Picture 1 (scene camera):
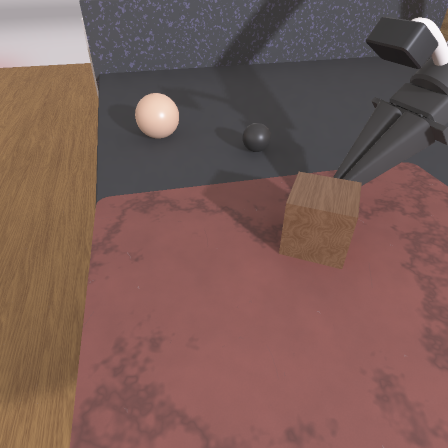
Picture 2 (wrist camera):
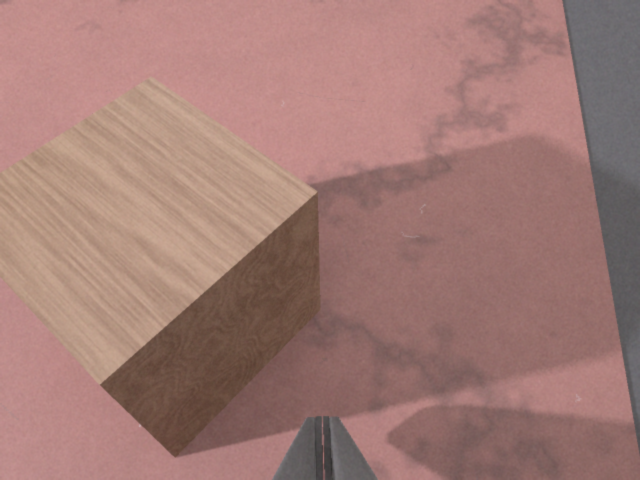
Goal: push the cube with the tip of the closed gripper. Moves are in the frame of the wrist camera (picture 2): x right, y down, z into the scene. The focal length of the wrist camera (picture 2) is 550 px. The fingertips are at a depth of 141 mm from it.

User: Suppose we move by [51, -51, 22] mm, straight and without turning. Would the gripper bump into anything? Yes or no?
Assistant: No

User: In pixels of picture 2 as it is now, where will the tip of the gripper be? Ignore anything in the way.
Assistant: [493, 233]
